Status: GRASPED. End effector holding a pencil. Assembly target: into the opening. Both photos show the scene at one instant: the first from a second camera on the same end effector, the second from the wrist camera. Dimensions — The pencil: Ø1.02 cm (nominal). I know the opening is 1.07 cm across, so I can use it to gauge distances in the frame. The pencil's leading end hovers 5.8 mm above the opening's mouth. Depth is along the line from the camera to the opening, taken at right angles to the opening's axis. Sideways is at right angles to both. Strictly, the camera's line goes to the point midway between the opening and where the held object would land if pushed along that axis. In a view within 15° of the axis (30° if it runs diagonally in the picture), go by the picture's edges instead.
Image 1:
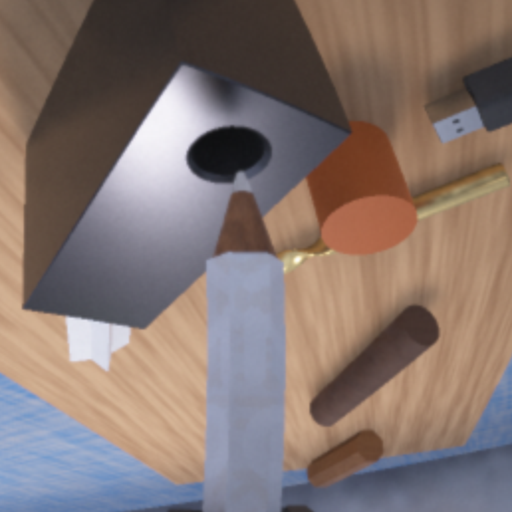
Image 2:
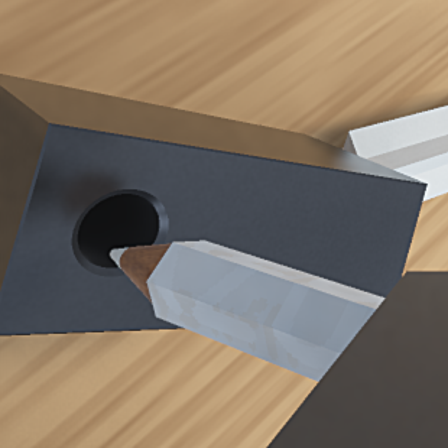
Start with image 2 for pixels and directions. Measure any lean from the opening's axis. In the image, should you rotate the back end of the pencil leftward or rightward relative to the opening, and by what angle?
Leftward, 20°
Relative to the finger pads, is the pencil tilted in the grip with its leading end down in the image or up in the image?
Up
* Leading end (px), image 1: (240, 173)
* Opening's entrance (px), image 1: (229, 156)
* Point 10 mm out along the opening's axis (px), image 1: (241, 210)
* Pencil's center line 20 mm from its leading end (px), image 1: (246, 320)
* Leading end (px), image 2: (113, 253)
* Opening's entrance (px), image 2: (122, 233)
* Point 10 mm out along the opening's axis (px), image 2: (148, 257)
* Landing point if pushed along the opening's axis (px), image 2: (99, 238)
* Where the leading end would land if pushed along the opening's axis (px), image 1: (233, 142)
